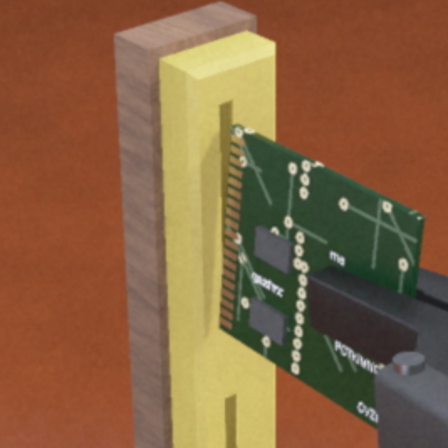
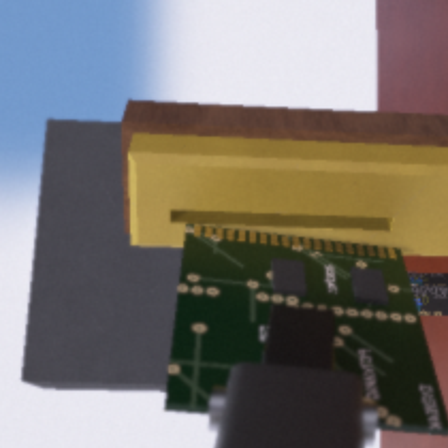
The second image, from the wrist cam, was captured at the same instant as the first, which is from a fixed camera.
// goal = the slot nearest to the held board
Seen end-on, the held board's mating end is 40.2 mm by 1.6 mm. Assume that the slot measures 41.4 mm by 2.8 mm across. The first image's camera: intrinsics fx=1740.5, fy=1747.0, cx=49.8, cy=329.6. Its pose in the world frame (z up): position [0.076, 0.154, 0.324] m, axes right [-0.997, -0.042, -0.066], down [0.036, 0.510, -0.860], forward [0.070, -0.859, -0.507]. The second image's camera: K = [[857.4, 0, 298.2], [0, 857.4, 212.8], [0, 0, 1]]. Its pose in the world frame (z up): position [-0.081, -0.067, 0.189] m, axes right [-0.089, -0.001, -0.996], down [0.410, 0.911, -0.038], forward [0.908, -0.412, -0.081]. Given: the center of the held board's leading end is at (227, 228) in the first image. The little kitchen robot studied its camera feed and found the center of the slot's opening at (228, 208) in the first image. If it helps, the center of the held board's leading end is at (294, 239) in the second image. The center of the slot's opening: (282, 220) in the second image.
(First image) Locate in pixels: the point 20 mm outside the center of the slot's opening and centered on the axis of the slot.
(299, 247)

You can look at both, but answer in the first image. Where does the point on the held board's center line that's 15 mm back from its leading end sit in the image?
(280, 258)

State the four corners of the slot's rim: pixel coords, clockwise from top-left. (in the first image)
(219, 104), (232, 100), (235, 304), (223, 309)

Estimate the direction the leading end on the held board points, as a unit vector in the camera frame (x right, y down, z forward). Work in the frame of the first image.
[-0.54, -0.39, 0.74]

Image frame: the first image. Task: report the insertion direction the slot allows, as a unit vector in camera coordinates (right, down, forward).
[-0.54, -0.39, 0.74]

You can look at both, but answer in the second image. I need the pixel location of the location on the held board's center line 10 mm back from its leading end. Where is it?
(296, 269)

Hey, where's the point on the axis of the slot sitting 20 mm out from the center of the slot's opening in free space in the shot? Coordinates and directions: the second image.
(286, 282)

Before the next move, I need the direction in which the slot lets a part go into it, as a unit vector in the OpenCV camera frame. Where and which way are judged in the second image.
[-0.05, -0.50, 0.86]

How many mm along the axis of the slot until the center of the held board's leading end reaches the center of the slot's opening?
2.7 mm

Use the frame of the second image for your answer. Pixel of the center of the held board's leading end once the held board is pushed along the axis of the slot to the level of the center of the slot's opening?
(293, 231)

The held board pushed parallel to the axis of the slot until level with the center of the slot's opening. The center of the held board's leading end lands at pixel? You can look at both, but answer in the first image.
(218, 223)

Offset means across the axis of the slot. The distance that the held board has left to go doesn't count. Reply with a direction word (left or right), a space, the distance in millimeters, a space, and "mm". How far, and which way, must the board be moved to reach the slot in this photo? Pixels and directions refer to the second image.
left 2.0 mm

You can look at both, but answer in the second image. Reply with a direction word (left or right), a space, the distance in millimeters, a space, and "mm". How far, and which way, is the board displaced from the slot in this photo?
right 2.0 mm

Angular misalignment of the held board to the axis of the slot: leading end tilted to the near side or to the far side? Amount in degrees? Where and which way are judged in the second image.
0°

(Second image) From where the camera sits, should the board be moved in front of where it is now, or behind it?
in front

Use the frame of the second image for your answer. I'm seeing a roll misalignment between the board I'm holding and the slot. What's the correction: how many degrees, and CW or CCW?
5° CCW

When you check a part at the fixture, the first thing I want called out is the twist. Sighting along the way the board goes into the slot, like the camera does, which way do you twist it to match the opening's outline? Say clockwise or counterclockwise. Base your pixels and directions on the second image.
counterclockwise

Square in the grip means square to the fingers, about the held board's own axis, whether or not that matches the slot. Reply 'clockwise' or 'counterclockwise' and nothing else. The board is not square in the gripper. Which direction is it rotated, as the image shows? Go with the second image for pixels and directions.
clockwise

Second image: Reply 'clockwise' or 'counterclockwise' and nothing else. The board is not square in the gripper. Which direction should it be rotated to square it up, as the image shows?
counterclockwise
